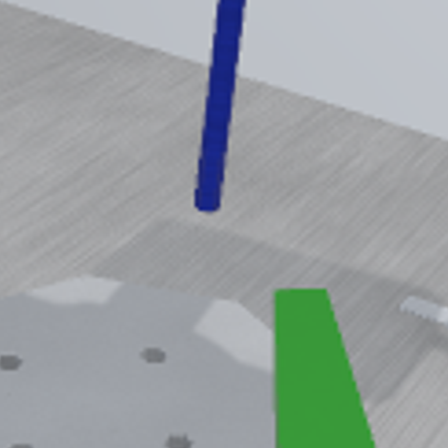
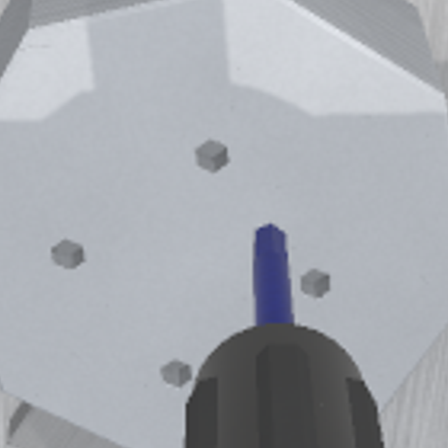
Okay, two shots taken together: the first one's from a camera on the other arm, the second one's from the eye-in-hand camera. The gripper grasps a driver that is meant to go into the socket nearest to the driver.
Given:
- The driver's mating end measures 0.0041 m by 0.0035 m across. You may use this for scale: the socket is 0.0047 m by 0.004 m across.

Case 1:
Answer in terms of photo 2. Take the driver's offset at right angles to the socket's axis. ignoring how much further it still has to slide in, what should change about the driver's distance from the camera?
make it farther
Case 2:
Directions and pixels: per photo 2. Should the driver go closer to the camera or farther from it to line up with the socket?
Farther
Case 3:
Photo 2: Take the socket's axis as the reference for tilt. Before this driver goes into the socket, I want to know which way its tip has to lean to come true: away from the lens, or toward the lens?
Toward the lens
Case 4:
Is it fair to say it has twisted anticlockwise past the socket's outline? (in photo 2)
No
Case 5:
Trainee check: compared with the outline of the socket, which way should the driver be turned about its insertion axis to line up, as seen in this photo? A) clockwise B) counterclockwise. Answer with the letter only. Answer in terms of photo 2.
B
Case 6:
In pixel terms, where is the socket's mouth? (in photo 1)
[153, 354]
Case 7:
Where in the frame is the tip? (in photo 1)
[206, 208]
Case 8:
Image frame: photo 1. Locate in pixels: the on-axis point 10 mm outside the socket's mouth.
[157, 303]
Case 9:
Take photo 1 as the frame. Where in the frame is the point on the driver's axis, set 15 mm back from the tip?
[217, 115]
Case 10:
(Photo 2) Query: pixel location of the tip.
[269, 239]
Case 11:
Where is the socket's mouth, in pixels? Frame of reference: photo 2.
[212, 156]
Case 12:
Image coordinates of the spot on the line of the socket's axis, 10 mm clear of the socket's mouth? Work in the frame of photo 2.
[214, 192]
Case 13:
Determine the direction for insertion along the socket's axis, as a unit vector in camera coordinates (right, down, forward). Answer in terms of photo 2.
[-0.12, -0.63, 0.77]
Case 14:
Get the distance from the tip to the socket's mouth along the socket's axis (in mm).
27.9
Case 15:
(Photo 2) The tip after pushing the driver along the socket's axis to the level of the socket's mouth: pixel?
[257, 135]
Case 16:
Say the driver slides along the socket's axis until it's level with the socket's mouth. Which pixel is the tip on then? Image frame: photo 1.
[193, 357]
